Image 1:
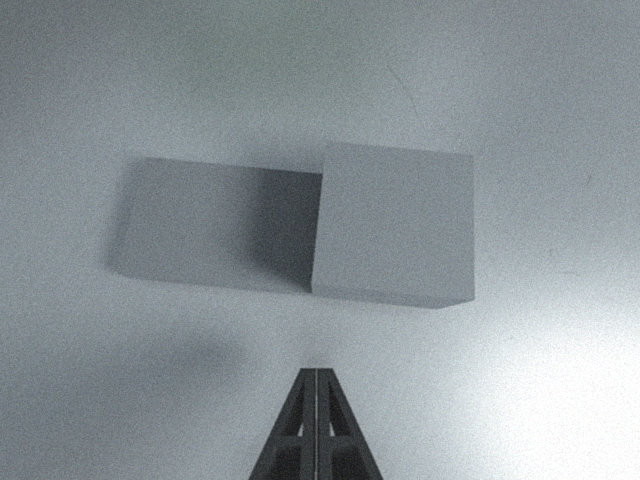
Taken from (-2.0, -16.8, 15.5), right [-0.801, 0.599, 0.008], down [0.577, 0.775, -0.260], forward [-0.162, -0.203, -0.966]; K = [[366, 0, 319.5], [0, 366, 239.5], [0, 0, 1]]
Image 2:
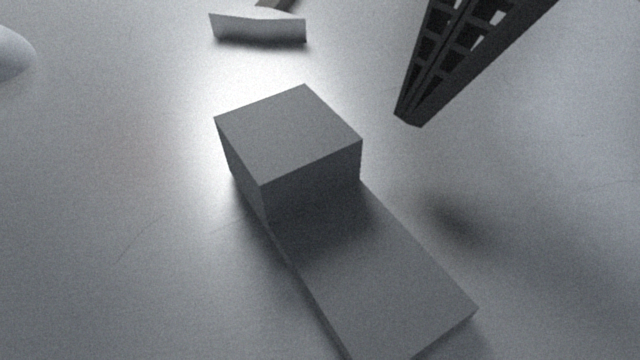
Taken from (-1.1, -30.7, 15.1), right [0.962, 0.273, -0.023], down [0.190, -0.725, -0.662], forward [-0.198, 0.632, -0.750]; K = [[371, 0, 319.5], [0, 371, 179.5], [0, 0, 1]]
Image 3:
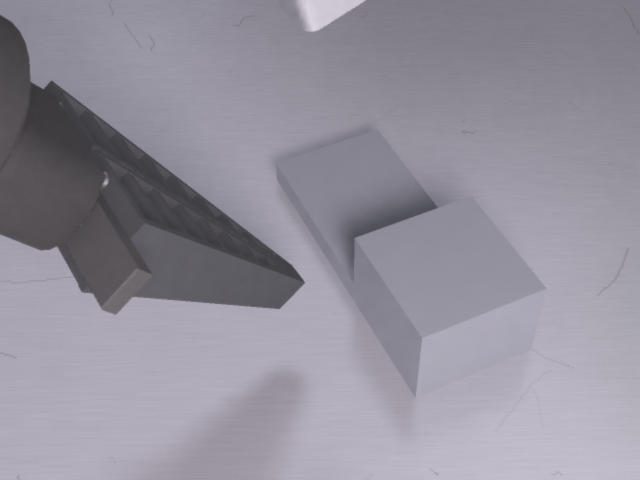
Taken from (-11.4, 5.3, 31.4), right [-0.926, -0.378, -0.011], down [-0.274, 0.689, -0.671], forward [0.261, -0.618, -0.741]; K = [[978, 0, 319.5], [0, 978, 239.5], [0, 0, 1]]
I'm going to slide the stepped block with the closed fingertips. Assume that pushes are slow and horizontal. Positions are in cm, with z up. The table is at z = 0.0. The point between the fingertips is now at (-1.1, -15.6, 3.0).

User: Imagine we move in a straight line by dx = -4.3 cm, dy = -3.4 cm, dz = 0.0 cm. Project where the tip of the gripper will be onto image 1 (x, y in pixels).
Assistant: (355, 226)

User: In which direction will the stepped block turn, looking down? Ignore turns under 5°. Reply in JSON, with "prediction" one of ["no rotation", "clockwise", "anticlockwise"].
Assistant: {"prediction": "anticlockwise"}

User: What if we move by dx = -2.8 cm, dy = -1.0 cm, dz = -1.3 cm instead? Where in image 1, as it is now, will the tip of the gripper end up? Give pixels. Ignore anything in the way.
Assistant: (361, 308)
